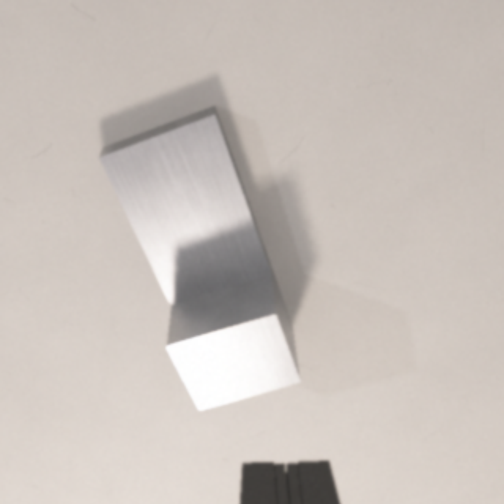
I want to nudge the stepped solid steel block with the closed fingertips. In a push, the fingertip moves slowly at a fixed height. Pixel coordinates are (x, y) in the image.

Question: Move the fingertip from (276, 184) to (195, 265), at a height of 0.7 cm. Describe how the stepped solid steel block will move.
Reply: It slides, and turns counterclockwise by about 40° (seen from above).
